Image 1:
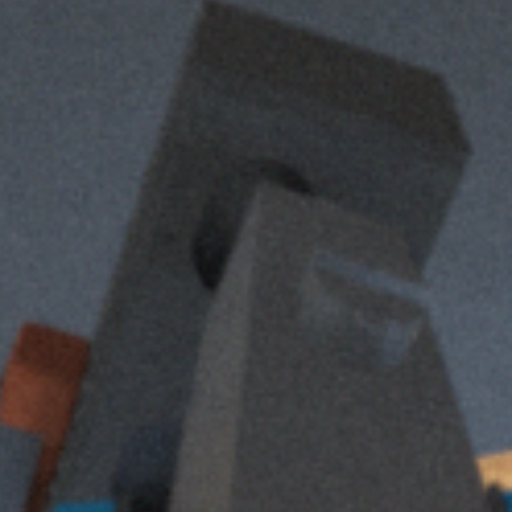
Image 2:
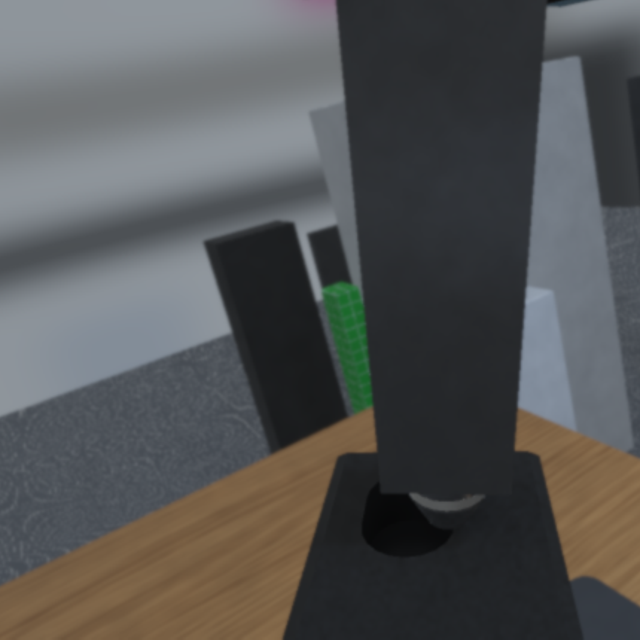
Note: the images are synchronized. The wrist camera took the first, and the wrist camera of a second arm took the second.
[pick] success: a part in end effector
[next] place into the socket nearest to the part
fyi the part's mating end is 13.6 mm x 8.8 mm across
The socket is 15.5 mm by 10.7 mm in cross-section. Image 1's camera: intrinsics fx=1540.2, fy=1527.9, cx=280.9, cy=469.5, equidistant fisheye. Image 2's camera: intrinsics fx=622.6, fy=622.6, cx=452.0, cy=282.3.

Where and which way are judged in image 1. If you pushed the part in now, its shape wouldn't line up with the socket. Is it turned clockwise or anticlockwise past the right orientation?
It's turned clockwise past it.
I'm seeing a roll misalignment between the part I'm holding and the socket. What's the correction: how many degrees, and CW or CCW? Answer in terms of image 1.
2° CCW
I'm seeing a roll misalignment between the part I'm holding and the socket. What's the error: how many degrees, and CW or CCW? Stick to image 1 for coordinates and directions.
2° CW
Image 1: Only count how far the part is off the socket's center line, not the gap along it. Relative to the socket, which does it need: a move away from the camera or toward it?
toward
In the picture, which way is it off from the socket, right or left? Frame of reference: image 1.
right
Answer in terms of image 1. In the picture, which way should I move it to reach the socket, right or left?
left
